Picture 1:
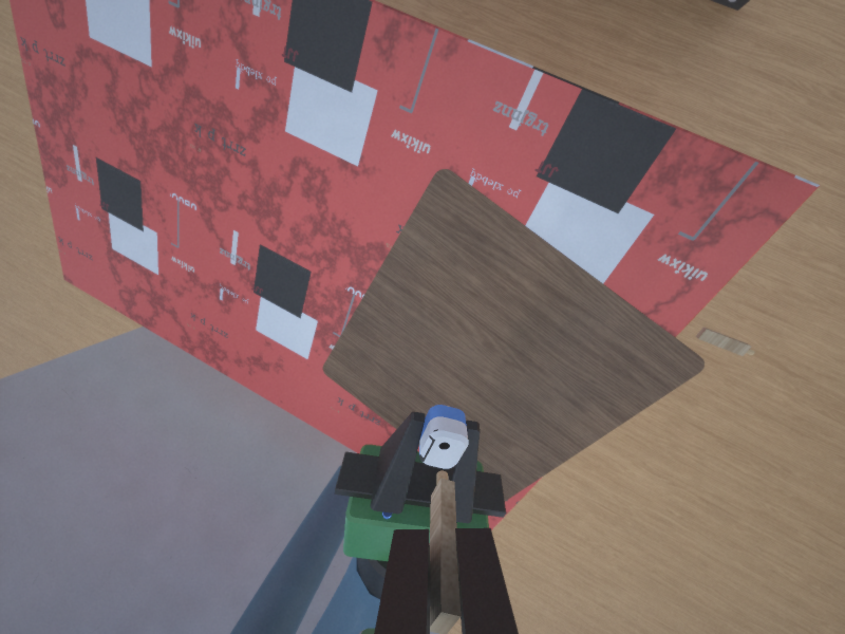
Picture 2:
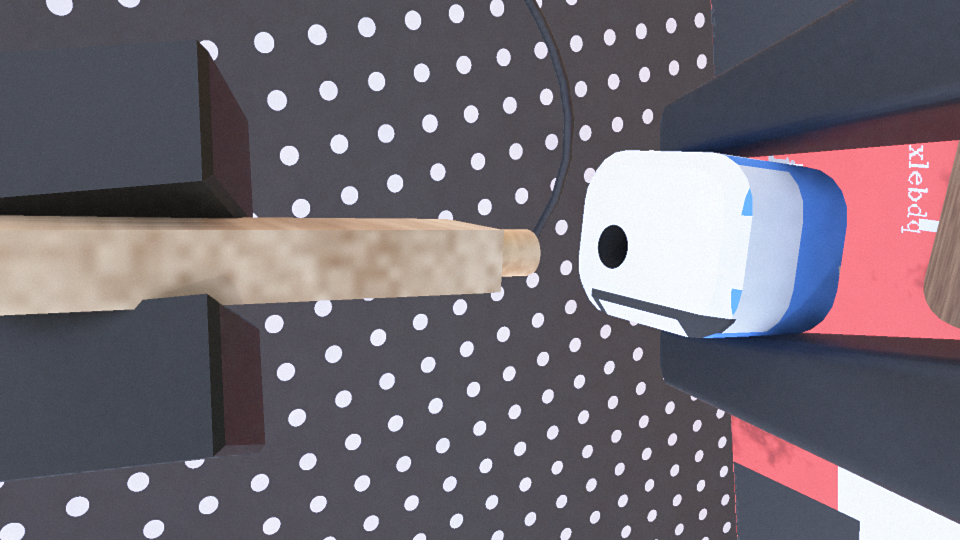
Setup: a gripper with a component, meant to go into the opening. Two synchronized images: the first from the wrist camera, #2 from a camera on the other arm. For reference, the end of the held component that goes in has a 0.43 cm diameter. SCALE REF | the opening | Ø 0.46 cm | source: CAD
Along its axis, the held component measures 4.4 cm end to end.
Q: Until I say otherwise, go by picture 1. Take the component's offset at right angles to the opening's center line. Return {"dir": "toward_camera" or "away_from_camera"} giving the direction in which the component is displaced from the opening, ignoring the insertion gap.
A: {"dir": "away_from_camera"}

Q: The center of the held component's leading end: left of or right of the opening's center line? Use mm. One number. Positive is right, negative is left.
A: -1

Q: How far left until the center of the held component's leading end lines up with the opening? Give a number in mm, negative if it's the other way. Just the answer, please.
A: -1

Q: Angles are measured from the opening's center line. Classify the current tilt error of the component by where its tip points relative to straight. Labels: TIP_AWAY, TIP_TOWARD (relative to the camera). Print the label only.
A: TIP_AWAY

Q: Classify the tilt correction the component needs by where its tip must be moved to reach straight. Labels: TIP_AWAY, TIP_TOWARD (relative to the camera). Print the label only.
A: TIP_TOWARD

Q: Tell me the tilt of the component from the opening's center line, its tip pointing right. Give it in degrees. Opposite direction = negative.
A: 2
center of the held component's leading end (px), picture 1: [442, 474]
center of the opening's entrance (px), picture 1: [444, 446]
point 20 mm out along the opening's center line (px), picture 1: [446, 493]
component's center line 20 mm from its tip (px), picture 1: [442, 528]
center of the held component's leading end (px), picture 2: [528, 252]
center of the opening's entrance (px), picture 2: [612, 246]
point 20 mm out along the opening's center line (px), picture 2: [446, 238]
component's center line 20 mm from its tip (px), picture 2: [320, 256]
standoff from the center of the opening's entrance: 12 mm
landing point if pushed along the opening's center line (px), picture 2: [622, 256]
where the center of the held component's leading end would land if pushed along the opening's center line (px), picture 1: [441, 448]

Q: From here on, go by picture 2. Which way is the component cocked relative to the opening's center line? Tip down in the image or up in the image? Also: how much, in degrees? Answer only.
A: 3° up

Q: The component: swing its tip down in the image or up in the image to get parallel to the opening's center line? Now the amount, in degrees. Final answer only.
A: 3° down

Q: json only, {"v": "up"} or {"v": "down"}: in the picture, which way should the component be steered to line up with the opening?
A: {"v": "up"}
